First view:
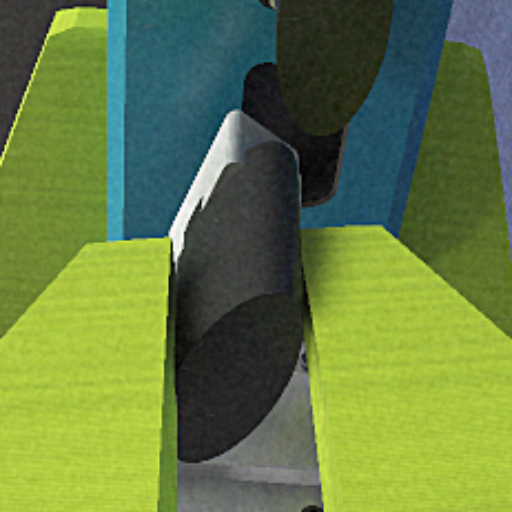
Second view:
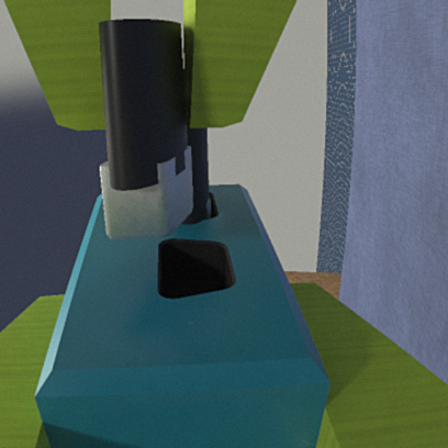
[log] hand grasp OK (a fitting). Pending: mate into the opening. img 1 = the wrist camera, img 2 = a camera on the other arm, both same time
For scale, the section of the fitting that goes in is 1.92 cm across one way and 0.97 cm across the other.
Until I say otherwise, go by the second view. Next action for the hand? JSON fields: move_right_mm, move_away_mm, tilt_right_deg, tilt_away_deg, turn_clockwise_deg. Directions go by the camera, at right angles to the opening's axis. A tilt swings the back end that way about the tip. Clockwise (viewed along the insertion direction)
{"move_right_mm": 6.5, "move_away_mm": 0.4, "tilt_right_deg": 0, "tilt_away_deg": -4, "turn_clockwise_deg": -19}
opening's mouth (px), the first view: [291, 144]
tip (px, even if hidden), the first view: [236, 185]
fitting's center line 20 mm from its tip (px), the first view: [232, 296]
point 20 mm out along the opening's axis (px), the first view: [293, 252]
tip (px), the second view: [155, 221]
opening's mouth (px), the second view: [194, 264]
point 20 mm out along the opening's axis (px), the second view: [191, 153]
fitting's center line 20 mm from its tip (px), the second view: [147, 102]
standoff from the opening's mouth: 9 mm
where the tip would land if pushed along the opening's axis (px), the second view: [158, 267]
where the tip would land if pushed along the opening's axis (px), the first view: [238, 142]
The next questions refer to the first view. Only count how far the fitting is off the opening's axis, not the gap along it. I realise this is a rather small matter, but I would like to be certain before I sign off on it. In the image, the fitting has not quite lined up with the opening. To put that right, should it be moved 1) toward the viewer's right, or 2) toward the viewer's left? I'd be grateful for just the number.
1
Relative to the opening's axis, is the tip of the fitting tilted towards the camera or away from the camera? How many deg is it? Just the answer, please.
4° away
